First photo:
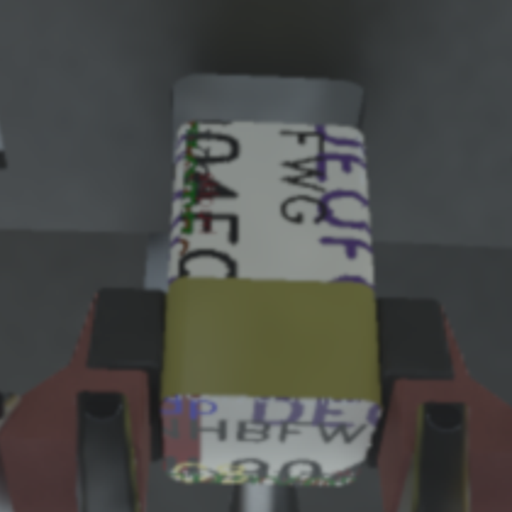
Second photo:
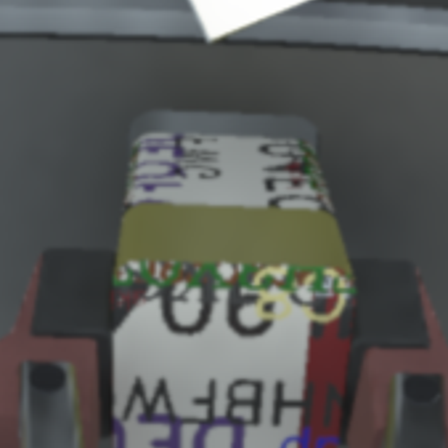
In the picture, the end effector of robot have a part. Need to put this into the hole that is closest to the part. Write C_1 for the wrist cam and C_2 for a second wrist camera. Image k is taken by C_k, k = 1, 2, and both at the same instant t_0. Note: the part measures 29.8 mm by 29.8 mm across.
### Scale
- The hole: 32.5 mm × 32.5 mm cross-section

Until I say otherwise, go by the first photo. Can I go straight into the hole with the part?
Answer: Yes. It's lined up and straight, so push it straight in.
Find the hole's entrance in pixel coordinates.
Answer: (265, 142)
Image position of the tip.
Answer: (266, 181)
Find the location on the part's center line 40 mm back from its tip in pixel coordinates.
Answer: (266, 392)
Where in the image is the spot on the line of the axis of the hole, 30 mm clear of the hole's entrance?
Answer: (265, 286)
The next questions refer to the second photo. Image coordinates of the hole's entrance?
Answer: (220, 203)
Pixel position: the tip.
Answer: (220, 221)
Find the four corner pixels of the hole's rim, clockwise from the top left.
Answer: (128, 109), (322, 117), (306, 291), (125, 285)
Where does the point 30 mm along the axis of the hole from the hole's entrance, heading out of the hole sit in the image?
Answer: (226, 279)
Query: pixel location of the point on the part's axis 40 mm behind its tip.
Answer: (228, 339)
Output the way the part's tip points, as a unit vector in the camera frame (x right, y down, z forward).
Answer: [0.00, -0.44, 0.90]
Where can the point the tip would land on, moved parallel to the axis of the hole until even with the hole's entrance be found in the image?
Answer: (219, 202)
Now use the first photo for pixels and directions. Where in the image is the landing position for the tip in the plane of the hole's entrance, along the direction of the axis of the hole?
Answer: (266, 143)
